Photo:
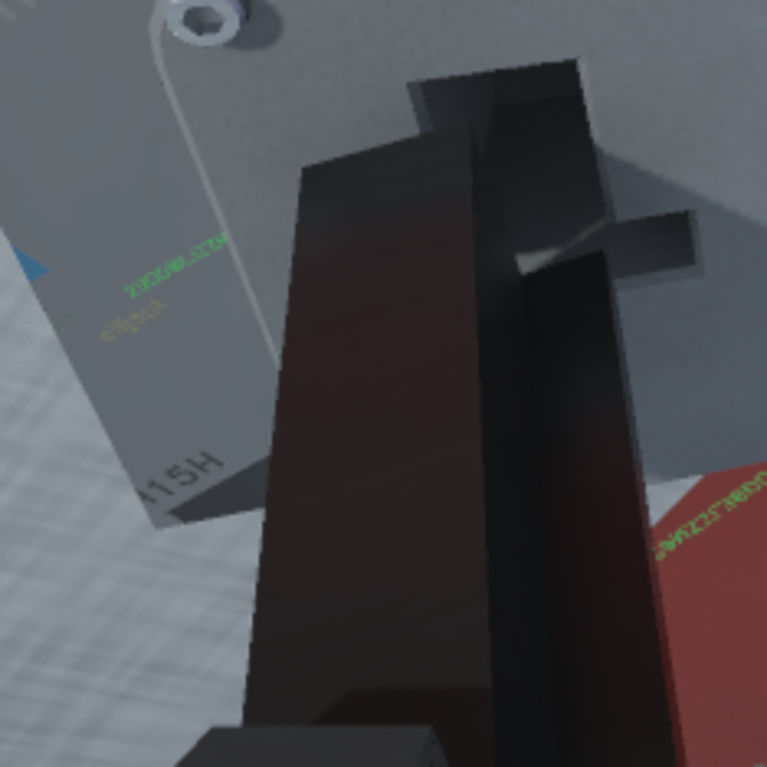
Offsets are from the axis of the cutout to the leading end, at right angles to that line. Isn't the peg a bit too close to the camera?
No

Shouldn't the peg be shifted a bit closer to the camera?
Yes

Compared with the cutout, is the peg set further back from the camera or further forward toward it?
Further back

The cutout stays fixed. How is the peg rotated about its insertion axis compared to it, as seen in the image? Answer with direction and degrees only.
counterclockwise 2 degrees

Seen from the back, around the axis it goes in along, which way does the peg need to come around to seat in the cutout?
Clockwise

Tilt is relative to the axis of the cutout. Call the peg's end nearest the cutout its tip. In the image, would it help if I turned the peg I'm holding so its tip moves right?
Yes

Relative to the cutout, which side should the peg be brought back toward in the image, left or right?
Right

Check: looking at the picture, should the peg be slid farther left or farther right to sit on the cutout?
Farther right
